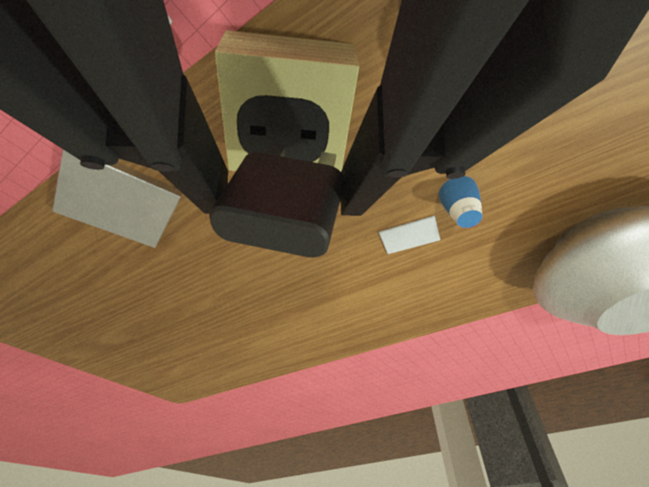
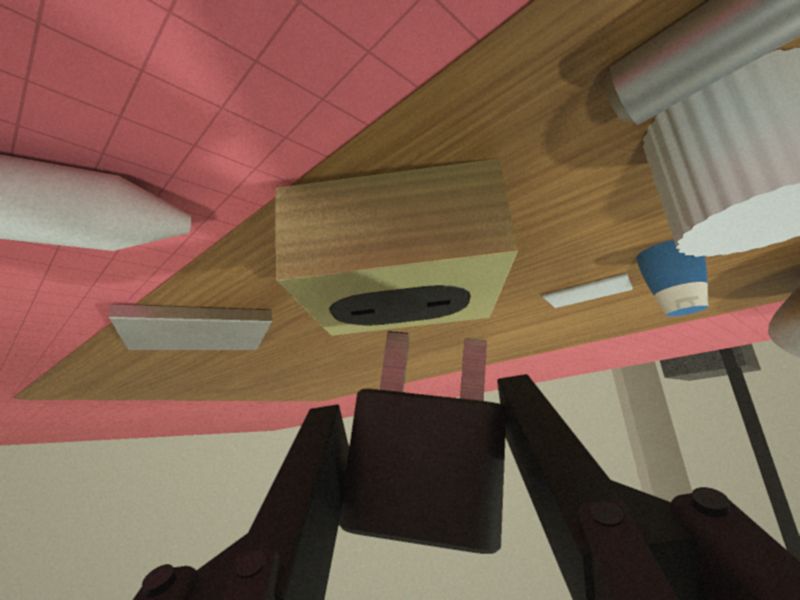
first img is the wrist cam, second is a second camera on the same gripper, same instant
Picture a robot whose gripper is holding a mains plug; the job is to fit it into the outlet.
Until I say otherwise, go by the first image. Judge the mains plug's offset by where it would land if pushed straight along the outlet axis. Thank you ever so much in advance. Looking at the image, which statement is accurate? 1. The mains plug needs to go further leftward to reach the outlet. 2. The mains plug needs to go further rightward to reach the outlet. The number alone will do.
1

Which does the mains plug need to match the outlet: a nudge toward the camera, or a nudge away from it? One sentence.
It needs a nudge toward the camera.

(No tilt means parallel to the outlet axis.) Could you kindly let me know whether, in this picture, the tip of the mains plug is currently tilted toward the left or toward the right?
The tip is tilted toward the right.

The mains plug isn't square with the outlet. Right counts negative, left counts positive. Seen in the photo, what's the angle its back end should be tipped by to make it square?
-12°
